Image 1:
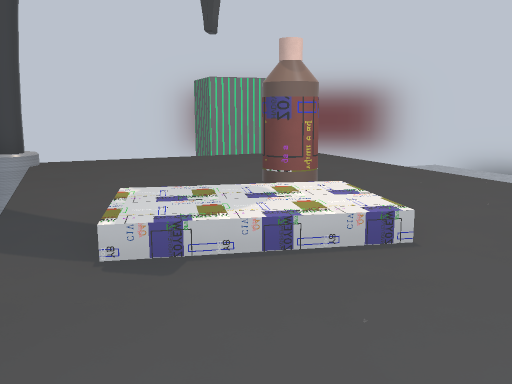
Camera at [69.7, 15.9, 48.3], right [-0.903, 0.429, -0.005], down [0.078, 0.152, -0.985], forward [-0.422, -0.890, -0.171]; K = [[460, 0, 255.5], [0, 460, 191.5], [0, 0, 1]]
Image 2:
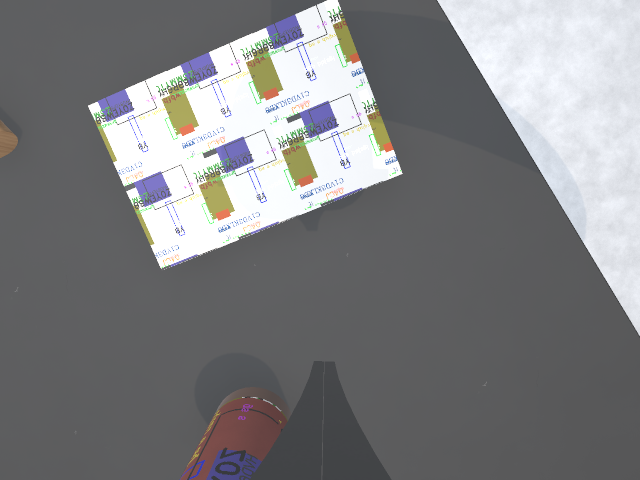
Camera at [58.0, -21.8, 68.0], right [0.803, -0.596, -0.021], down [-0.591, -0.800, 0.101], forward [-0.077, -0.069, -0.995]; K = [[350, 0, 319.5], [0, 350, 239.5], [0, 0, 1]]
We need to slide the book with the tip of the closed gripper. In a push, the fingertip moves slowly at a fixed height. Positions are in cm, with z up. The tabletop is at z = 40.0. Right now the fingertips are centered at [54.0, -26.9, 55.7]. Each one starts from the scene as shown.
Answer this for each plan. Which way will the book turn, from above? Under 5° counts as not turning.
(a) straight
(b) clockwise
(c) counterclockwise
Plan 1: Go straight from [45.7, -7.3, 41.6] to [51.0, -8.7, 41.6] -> b
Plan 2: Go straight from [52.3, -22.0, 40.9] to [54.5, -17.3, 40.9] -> a
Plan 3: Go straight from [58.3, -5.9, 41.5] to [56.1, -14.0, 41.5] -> a
